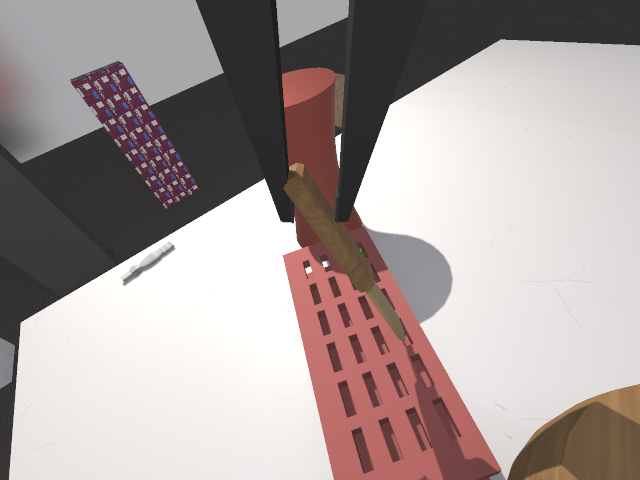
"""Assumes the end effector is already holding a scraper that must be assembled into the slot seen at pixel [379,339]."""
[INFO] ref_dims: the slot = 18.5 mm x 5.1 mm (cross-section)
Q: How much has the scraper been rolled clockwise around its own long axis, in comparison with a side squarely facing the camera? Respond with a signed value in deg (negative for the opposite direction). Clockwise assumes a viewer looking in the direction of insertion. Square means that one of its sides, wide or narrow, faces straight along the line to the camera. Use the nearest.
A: 20
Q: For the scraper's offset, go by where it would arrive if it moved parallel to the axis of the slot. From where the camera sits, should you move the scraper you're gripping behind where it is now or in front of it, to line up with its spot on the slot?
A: In front
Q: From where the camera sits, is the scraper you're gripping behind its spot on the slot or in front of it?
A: Behind
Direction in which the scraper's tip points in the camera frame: [0.49, 0.67, 0.56]
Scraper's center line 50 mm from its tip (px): (368, 284)
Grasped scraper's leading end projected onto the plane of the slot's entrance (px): (403, 334)
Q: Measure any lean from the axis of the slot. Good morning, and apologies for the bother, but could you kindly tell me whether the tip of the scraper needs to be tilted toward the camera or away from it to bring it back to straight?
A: Away
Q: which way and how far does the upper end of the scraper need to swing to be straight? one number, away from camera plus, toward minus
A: -5°
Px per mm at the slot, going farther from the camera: 1.5
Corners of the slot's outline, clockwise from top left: (370, 328), (378, 325), (390, 352), (381, 355)
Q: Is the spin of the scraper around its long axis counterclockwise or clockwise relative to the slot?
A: Clockwise
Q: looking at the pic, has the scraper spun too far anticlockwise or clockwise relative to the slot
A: clockwise
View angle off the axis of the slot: 28°
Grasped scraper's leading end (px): (403, 334)
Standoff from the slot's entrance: 1 mm
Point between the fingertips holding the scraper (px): (314, 217)
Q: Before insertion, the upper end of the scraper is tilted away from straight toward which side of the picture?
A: Left
